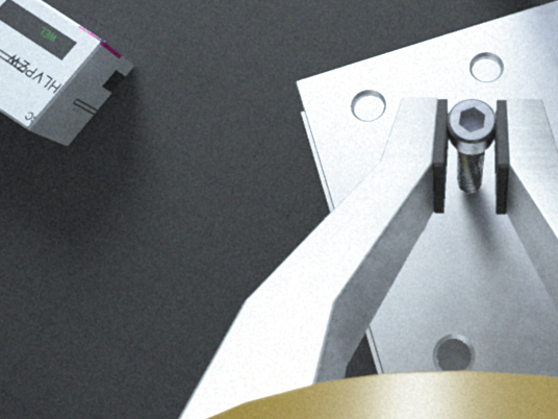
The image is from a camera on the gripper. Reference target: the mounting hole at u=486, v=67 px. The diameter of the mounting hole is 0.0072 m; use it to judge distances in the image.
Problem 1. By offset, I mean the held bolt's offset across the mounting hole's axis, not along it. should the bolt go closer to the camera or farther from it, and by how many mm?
farther from the camera, 31.1 mm

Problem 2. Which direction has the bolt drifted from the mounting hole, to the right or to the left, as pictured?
It has drifted to the left.

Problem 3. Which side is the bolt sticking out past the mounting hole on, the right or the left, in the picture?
left
